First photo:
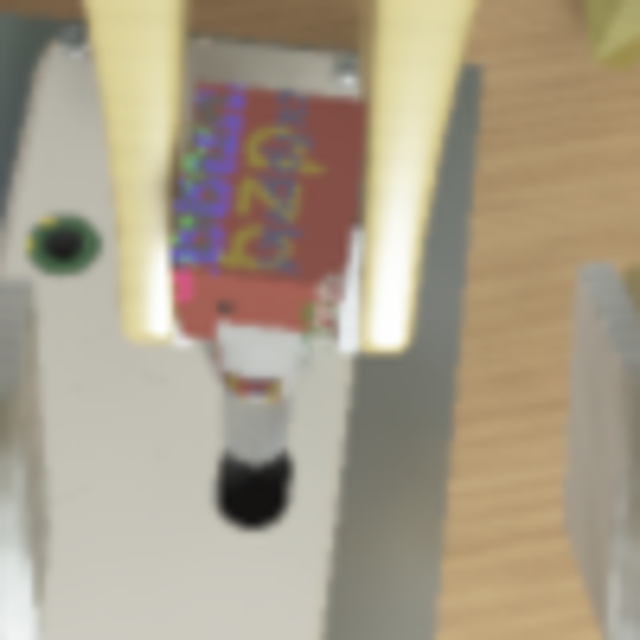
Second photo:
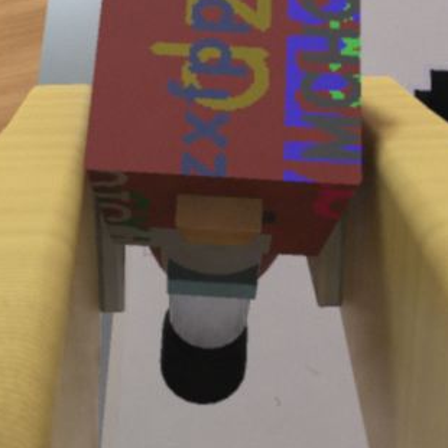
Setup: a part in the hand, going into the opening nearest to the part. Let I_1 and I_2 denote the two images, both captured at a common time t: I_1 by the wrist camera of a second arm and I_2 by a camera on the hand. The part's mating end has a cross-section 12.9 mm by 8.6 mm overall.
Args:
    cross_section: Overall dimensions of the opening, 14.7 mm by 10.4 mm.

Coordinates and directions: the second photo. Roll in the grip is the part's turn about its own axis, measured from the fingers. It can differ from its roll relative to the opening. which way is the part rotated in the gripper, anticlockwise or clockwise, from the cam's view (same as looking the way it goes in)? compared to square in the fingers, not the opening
clockwise
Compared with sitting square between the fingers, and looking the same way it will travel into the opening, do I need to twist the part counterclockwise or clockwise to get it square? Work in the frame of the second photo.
counterclockwise
